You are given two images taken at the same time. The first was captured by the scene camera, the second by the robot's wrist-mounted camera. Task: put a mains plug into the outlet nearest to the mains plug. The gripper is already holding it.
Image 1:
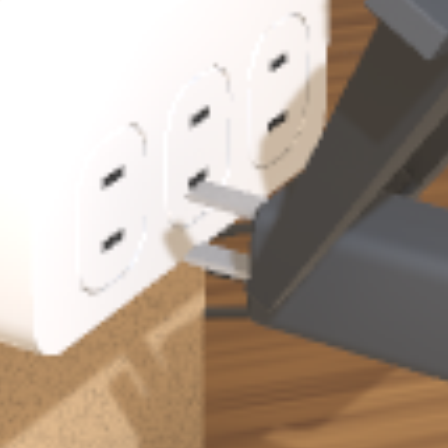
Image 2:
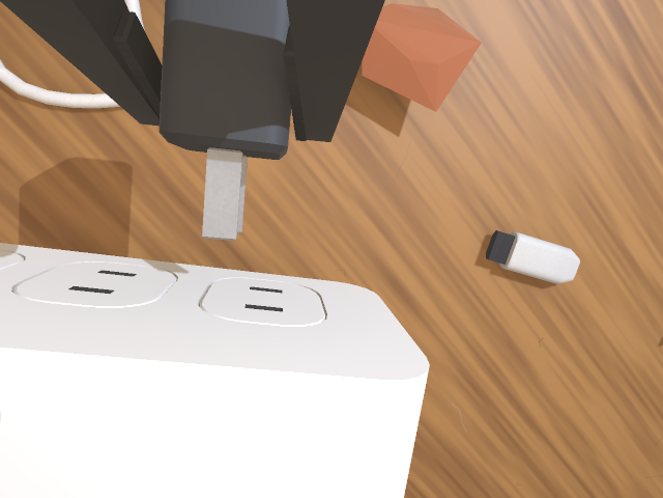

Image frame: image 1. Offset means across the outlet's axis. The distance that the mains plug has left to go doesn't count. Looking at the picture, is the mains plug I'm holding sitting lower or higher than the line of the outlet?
higher

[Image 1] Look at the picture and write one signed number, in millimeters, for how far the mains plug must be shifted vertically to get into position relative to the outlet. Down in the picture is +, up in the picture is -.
+2 mm

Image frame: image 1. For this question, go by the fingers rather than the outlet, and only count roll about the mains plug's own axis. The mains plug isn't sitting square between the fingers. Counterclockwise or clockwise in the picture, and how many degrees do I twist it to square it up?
Clockwise, 10°

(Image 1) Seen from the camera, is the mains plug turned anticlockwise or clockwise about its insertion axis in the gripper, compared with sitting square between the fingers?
Anticlockwise

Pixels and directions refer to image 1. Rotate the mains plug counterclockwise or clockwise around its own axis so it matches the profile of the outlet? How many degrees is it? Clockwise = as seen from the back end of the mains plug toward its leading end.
0°

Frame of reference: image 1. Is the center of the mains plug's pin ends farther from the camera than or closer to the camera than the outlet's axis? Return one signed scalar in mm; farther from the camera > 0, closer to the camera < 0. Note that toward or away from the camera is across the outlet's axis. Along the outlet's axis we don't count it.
+10

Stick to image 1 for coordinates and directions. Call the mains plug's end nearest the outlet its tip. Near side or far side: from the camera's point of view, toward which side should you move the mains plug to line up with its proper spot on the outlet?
Near side

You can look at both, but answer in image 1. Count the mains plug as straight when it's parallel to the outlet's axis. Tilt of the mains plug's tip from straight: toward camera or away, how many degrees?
Toward, 3°

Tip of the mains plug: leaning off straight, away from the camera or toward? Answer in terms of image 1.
Toward

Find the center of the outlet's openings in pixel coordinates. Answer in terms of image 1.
[112, 209]

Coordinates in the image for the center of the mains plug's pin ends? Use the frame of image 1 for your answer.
[192, 220]

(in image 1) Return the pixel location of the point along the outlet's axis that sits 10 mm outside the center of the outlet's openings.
[159, 222]

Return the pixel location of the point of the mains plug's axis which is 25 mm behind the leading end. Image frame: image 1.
[313, 255]

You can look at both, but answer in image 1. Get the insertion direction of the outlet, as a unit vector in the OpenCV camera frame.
[-0.88, -0.24, 0.42]

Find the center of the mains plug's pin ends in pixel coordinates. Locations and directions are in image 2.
[223, 235]

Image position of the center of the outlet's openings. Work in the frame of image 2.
[265, 298]

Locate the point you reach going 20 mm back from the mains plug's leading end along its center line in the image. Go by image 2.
[230, 135]

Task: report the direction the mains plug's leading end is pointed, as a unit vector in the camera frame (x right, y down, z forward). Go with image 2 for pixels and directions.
[-0.10, 0.99, 0.13]

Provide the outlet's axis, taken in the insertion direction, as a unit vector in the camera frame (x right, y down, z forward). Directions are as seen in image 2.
[-0.15, 0.98, 0.16]

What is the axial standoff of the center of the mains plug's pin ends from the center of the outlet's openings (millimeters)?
11

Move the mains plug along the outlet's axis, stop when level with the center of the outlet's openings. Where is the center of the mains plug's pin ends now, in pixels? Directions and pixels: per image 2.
[218, 288]

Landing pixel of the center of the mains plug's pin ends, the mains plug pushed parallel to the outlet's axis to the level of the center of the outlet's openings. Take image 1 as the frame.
[141, 206]

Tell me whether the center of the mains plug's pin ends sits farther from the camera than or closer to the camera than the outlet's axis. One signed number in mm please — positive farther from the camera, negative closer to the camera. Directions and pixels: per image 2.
+4

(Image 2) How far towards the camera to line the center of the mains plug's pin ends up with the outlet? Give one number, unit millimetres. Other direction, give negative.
+4
